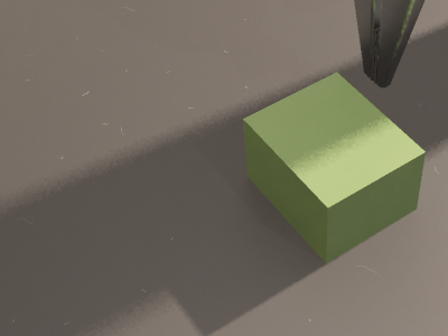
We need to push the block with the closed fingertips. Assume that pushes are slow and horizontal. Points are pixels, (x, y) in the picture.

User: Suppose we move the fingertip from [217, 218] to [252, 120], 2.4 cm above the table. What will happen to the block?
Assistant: It slides, and turns clockwise by about 15° (seen from above).

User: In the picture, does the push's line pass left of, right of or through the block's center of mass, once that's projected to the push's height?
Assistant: Left of it

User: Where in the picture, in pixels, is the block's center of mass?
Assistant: [331, 164]
